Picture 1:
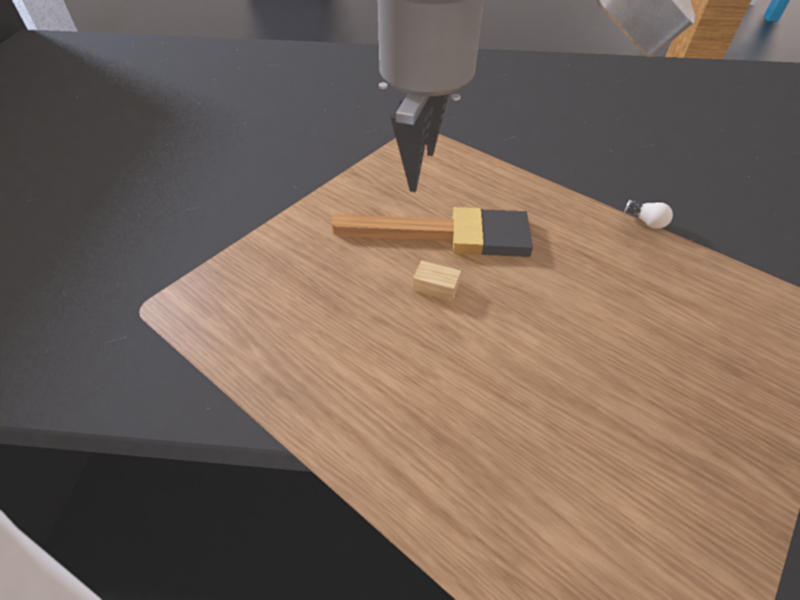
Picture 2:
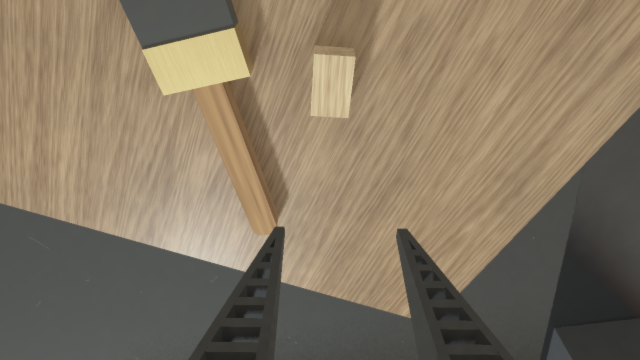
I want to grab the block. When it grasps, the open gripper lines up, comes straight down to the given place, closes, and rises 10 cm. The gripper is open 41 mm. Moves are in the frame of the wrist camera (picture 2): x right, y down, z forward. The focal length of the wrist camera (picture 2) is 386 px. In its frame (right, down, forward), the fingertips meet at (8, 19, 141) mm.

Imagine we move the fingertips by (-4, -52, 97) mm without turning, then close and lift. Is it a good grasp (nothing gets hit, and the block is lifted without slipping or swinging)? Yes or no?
No

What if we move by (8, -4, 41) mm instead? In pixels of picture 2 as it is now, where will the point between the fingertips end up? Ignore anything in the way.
(352, 212)

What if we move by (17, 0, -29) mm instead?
(405, 244)

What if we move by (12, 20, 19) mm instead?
(366, 274)

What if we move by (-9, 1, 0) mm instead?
(317, 235)

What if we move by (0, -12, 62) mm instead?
(334, 193)

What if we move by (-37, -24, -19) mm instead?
(226, 163)

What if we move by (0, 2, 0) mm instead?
(340, 237)

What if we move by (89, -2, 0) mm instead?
(583, 226)
